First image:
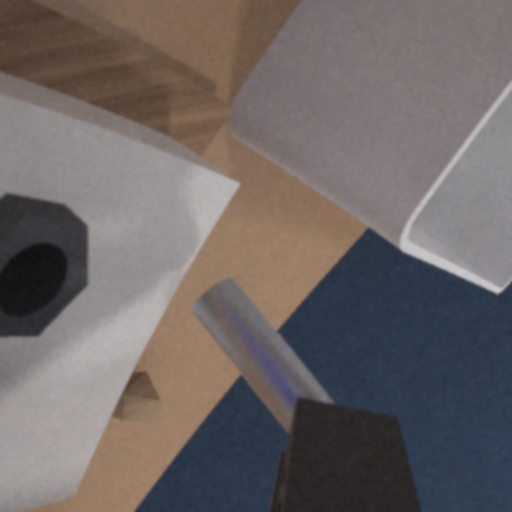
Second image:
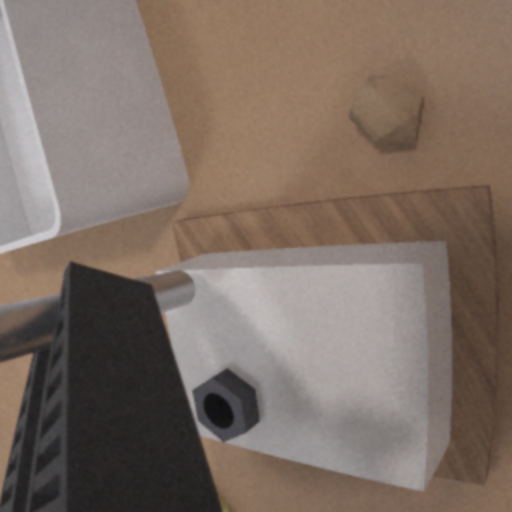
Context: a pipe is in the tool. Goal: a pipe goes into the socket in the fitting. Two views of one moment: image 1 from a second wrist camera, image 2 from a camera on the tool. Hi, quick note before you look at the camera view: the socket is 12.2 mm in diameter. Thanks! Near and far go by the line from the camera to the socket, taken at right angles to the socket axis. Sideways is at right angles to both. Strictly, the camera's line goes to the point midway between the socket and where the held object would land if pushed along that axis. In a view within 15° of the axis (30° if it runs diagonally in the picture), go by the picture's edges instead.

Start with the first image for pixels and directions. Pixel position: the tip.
(213, 295)
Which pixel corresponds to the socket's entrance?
(32, 280)
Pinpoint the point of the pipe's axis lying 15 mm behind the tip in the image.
(261, 355)
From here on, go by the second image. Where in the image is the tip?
(179, 288)
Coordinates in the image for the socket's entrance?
(218, 411)
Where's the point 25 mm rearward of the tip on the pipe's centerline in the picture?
(125, 302)
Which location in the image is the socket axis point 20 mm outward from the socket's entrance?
(172, 442)
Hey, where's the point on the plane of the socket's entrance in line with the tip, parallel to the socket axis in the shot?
(187, 285)
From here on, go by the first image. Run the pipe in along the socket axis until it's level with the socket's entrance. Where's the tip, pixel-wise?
(203, 286)
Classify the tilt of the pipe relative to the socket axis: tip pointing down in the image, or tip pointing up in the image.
up
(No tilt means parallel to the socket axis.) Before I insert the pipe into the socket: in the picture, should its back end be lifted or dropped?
Lifted
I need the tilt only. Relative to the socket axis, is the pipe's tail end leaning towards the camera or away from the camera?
away
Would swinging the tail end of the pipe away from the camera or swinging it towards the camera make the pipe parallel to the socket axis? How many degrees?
14° towards
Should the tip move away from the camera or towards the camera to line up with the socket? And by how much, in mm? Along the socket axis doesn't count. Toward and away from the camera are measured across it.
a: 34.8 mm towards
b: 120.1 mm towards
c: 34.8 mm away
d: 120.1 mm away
a
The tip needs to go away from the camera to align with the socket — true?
no
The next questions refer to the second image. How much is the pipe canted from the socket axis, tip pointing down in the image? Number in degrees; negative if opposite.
2
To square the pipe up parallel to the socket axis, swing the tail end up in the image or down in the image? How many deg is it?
2° down
